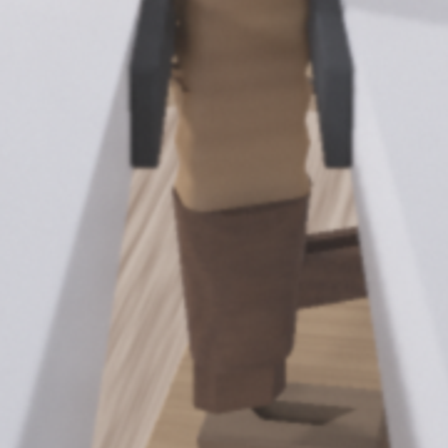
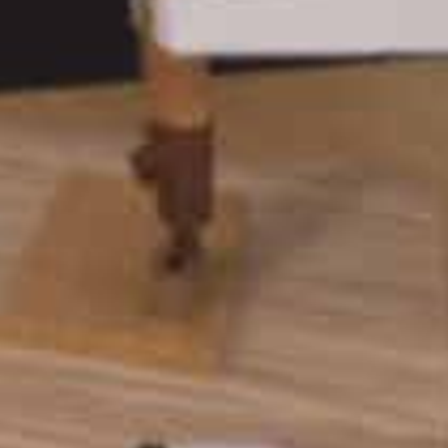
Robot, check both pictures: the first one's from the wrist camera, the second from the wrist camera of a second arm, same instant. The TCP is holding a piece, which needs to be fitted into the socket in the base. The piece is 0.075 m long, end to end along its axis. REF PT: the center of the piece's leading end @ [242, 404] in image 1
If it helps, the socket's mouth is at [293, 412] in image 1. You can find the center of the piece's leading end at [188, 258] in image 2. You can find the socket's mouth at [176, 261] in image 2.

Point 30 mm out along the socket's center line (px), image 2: [197, 107]
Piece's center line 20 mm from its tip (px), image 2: [181, 150]
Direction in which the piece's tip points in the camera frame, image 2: [0.10, 0.95, 0.30]
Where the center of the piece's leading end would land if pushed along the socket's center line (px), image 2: [186, 273]
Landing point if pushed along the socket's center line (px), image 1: [246, 425]

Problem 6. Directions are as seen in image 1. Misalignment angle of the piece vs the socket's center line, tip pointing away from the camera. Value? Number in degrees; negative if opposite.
-9

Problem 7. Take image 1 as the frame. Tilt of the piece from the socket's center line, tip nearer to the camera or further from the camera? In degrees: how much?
9° nearer

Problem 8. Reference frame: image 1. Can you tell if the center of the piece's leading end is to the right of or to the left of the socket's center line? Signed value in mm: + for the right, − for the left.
-5.3

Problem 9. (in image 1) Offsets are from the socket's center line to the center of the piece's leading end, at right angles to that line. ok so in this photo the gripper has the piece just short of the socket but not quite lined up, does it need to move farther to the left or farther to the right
farther to the right

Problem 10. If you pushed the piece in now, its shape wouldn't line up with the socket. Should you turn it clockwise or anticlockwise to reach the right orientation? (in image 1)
Turn it clockwise.

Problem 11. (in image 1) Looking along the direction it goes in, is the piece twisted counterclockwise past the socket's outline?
Yes.

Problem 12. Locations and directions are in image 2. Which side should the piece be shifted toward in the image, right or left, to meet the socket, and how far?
Left, 2.1 mm
